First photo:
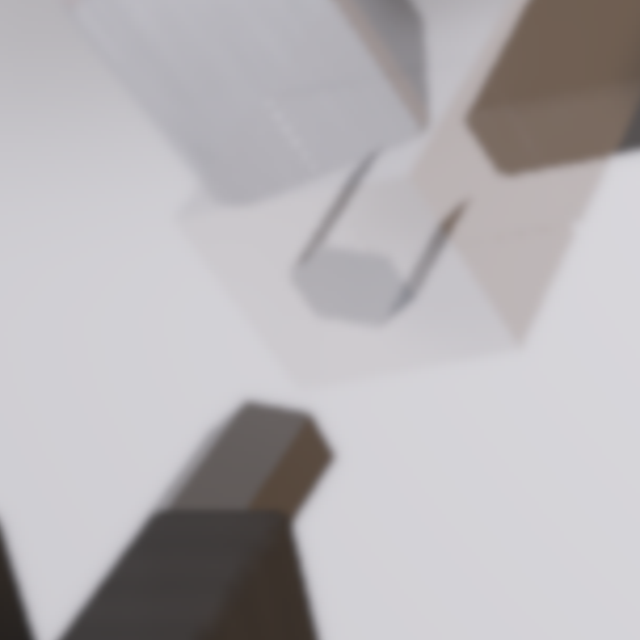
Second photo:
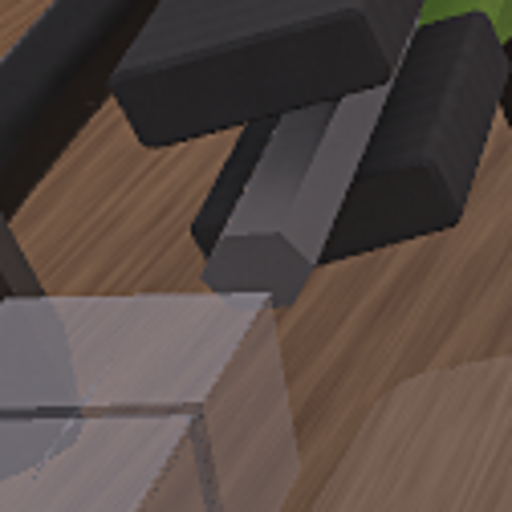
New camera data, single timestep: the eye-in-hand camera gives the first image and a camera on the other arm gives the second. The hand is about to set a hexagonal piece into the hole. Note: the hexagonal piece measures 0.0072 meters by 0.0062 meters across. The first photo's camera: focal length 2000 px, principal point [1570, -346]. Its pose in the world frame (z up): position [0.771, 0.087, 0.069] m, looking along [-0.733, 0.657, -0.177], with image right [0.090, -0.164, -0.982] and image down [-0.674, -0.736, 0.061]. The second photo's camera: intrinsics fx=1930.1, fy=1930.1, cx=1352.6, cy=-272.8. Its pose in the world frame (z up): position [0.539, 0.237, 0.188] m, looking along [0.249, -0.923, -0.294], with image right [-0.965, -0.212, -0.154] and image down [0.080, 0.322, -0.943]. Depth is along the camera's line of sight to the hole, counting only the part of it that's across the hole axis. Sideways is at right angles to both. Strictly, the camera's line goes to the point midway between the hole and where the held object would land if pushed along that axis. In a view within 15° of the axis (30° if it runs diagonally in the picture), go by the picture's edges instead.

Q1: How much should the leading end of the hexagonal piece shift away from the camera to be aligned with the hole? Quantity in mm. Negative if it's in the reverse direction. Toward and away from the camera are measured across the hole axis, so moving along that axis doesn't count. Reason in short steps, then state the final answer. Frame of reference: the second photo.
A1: Leading end at [257, 272], hole at [158, 386]
Gap along the axis ≈ 8.8 mm
Pushed straight in, it lands at [201, 359]
Its miss has a component of 42.5 px nearer to the camera
Scale that way ≈ 12.67 px/mm
Offset = 42.5 / 12.67 = 3.4 mm
Final answer: 3.4
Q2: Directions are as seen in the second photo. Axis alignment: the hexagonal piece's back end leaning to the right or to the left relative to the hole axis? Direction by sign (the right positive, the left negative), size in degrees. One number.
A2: -5
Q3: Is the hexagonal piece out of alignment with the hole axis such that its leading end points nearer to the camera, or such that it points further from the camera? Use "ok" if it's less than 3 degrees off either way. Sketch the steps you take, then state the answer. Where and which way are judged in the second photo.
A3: Leading end at [257, 272]
20 mm back along its center line: [331, 112]
If it were straight, that would be at [360, 108]
The difference has a component of 15.0 px further from the camera
At about 10.98 px/mm, that's 15.0 / 10.98 = 1.4 mm
Its back end leans asin(1.4 / 20) = 4° that way, so its leading end points nearer to the camera
Final answer: Nearer
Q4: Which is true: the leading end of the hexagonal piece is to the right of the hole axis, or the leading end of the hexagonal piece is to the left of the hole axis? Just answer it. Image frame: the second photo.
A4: Right
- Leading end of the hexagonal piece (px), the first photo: [273, 444]
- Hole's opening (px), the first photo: [351, 287]
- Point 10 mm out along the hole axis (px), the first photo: [273, 421]
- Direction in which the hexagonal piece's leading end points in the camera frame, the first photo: [-0.07, -0.40, 0.92]
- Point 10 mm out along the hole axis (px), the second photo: [223, 286]
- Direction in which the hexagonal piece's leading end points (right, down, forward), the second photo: [0.22, 0.37, -0.90]
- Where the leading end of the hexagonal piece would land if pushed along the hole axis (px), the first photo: [341, 326]
